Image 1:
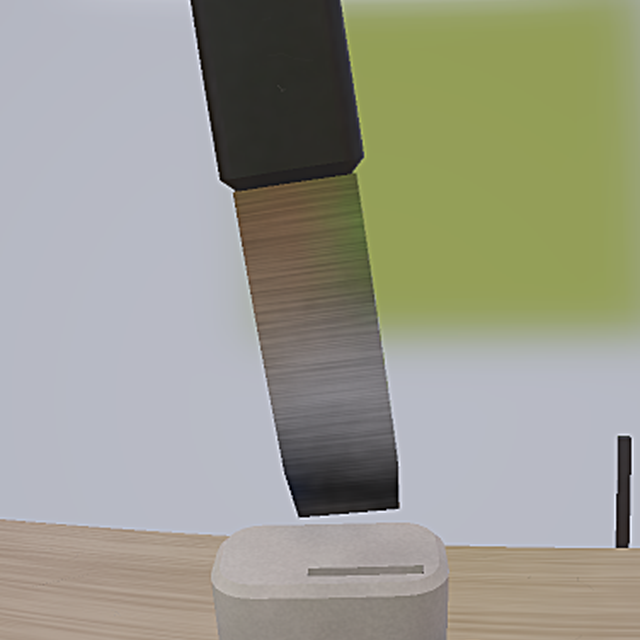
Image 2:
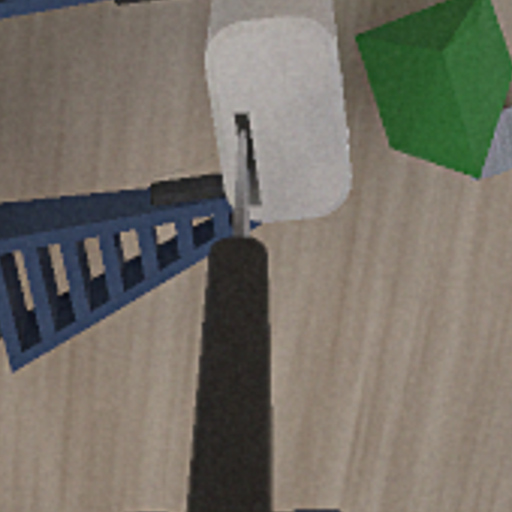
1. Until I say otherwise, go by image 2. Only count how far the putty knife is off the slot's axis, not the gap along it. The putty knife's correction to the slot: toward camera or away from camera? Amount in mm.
Away from camera, 2.3 mm.
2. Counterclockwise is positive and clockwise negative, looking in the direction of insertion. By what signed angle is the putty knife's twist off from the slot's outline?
-6°
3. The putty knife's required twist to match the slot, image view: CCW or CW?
CCW
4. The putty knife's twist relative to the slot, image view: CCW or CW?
CW
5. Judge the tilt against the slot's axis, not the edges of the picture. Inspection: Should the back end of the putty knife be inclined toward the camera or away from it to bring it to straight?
The back end should be inclined 7° away from the camera.
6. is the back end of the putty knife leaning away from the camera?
no
